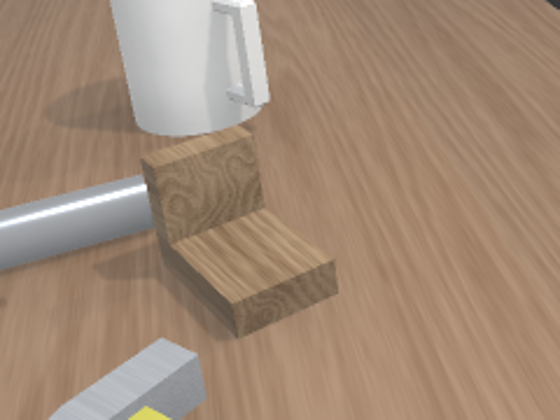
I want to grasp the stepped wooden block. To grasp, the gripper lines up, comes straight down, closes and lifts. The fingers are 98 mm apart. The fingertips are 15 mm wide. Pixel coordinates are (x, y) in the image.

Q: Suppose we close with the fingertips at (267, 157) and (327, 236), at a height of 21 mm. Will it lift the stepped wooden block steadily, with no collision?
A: No
